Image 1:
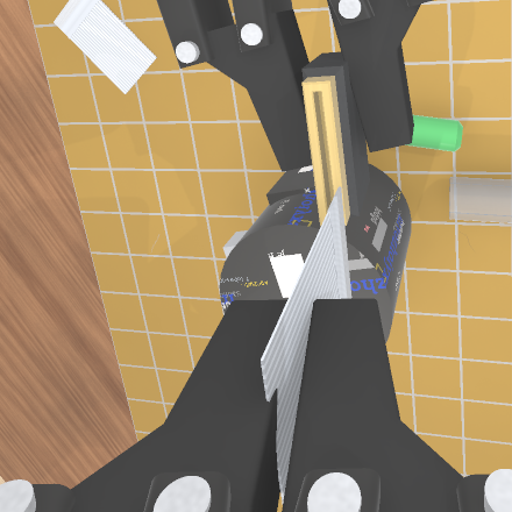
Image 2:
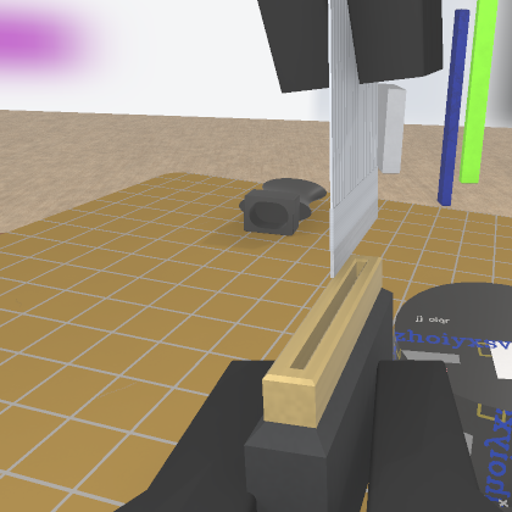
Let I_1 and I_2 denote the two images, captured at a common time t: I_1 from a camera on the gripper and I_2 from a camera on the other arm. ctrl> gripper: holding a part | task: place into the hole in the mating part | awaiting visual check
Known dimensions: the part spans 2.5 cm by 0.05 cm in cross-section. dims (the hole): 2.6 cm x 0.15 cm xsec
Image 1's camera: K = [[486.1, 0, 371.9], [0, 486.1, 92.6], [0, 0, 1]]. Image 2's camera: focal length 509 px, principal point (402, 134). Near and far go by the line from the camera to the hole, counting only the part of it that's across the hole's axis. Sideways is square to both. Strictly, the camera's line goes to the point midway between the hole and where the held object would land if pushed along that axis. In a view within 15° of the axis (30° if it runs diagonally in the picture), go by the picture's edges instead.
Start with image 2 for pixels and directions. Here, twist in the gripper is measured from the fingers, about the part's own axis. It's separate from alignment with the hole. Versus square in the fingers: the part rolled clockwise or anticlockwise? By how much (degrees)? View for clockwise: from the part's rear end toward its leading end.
4° anticlockwise
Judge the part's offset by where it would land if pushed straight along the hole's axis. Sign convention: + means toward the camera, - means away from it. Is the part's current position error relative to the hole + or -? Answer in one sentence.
The error is -.
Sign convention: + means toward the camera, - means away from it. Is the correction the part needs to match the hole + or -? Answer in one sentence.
The correction is +.
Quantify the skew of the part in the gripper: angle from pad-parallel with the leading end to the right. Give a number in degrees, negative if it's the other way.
-9
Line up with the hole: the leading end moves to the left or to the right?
left
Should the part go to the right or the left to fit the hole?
It should go to the left.
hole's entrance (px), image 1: (324, 157)
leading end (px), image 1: (345, 243)
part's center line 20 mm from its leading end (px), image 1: (322, 310)
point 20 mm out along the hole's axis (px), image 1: (296, 205)
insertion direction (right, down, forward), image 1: [0.12, -0.25, 0.96]
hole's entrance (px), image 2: (335, 302)
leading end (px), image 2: (357, 243)
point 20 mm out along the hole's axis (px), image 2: (331, 147)
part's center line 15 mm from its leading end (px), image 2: (357, 153)
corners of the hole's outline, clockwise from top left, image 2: (356, 259), (366, 260), (302, 367), (288, 365)
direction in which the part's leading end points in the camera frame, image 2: [-0.02, 0.98, 0.18]
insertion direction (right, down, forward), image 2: [-0.01, 0.98, 0.18]
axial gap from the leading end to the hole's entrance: 0 mm
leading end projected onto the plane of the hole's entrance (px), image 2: (357, 244)
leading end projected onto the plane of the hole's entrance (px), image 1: (345, 243)
